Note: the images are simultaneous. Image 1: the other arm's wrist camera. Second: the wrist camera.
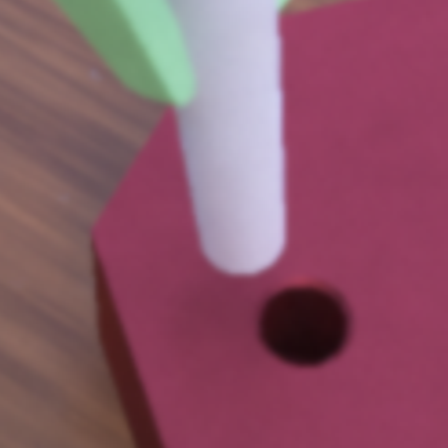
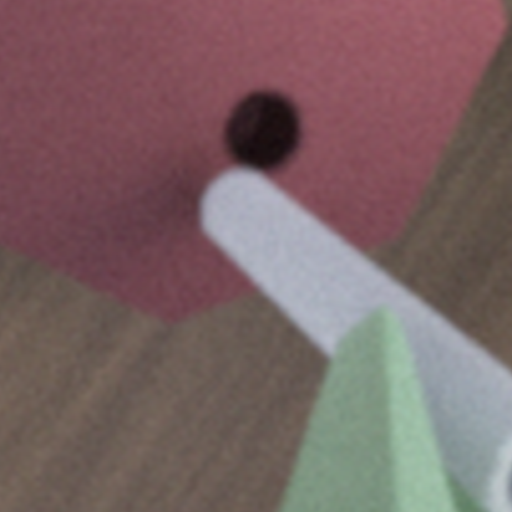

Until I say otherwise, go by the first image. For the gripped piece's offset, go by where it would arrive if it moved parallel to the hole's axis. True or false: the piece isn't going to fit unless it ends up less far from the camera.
True

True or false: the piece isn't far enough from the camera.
False

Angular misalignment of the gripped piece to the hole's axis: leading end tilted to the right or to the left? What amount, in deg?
5° right

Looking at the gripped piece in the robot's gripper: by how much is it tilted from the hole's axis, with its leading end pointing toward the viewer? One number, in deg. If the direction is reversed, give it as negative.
-9

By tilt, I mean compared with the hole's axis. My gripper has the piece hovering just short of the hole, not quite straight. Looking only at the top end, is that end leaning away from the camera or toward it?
Toward the camera.
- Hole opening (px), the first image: (304, 321)
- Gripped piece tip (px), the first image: (242, 234)
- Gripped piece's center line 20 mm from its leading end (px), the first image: (233, 156)
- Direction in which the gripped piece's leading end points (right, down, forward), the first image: [0.06, 0.29, 0.96]
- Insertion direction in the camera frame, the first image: [-0.05, 0.42, 0.91]
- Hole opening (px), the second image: (265, 132)
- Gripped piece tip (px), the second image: (236, 207)
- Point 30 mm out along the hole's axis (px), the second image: (343, 178)
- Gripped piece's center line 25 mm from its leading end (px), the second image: (327, 287)
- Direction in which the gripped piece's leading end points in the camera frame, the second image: [-0.45, -0.15, 0.88]
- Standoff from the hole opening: 9.3 mm
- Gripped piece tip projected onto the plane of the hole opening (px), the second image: (219, 191)
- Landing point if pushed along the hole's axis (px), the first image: (236, 274)
